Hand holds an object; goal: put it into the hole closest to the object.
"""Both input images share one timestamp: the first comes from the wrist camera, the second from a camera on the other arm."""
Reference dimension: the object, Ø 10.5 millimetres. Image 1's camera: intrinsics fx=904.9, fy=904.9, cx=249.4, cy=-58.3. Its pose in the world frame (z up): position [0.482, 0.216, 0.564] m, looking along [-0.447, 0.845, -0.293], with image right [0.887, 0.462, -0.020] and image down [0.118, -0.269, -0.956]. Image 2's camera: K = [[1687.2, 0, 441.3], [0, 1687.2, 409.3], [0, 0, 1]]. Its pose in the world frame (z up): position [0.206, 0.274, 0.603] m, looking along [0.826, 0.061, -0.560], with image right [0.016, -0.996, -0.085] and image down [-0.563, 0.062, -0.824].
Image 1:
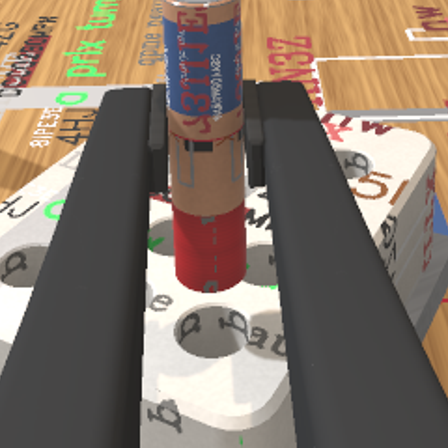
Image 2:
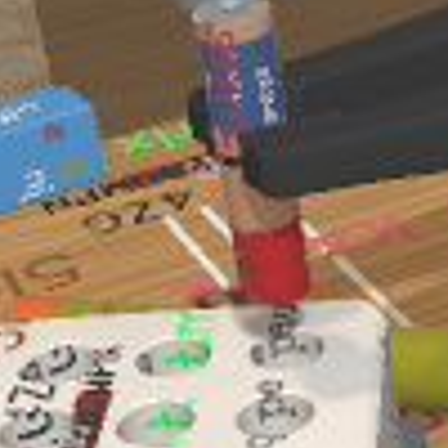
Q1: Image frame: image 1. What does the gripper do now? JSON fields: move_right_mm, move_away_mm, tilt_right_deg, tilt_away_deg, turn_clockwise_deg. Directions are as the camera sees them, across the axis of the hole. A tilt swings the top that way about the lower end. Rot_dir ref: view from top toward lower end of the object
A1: {"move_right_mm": 0.1, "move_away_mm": -0.1, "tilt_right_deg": 0, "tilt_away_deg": 0, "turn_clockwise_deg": 0}

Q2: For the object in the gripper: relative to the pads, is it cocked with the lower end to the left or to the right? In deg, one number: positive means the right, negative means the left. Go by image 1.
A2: 0
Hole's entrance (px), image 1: [213, 329]
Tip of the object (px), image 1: [211, 271]
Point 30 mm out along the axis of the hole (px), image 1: [207, 151]
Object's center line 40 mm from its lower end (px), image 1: [201, 17]
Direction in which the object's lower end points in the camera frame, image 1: [0.02, 0.96, 0.29]
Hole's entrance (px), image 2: [286, 348]
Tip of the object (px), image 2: [276, 291]
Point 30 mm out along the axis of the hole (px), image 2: [257, 170]
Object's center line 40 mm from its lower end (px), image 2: [235, 36]
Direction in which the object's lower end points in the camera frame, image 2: [0.09, 0.83, 0.56]
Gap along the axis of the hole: 10 mm
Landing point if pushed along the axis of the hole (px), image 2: [286, 348]
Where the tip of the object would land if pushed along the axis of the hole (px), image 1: [213, 328]
